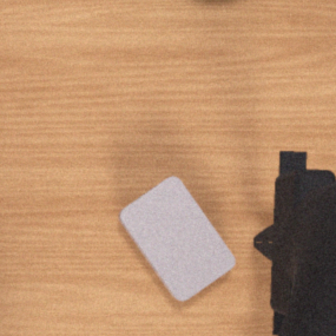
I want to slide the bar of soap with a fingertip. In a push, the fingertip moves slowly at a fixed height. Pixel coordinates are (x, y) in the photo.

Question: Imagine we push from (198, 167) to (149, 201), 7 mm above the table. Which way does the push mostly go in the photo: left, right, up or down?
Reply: left

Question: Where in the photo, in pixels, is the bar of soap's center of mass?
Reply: (175, 238)

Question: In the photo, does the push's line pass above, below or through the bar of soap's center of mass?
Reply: Above it

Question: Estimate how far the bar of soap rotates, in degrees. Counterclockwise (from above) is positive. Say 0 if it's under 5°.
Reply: 30
